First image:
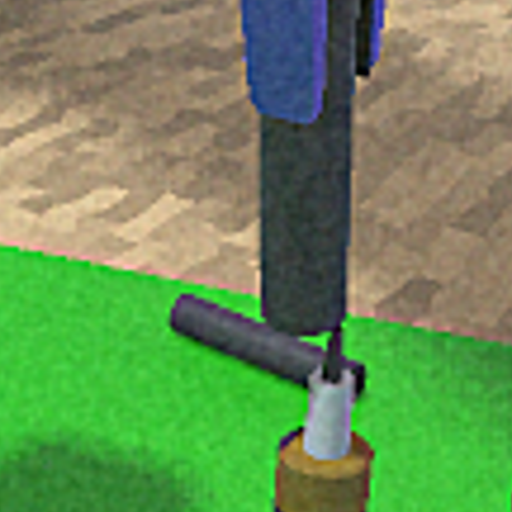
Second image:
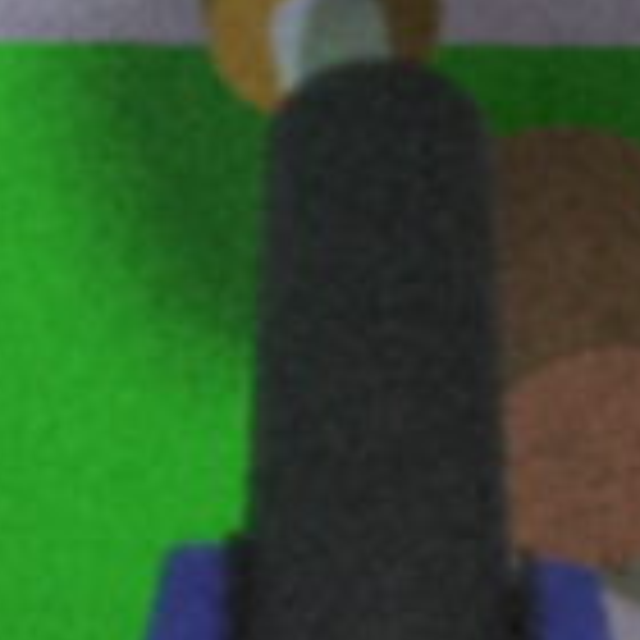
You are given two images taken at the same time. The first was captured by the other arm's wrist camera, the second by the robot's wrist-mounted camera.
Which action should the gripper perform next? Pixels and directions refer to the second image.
Tilt the grasped pen cap's rear end 8° right and 2° away from the camera, pivoting on its leading end. Move the grasped pen cap 1 mm left and 5 mm away from the camera. Then push it straight on.

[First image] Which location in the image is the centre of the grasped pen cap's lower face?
(303, 312)

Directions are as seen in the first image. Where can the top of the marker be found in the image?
(337, 328)

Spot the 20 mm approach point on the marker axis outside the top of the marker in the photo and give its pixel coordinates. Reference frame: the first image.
(351, 186)

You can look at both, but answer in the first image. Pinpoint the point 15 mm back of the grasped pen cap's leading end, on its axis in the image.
(304, 214)

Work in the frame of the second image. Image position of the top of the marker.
(373, 221)

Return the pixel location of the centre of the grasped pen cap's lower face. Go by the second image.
(377, 150)

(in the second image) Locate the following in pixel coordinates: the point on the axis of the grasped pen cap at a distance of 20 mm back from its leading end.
(376, 401)

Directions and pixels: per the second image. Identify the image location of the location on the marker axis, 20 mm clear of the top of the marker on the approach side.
(435, 474)

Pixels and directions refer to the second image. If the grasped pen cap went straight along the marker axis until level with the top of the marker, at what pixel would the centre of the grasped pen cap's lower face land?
(375, 140)

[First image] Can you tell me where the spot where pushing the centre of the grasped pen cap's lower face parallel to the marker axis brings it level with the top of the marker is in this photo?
(303, 318)

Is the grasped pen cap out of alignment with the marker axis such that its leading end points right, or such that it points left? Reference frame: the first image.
right

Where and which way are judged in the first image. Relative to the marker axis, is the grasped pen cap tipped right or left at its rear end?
left

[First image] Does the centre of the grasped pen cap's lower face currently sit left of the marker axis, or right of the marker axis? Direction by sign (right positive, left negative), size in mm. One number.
-5

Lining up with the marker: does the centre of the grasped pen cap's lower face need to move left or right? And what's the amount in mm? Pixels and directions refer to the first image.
5 mm right
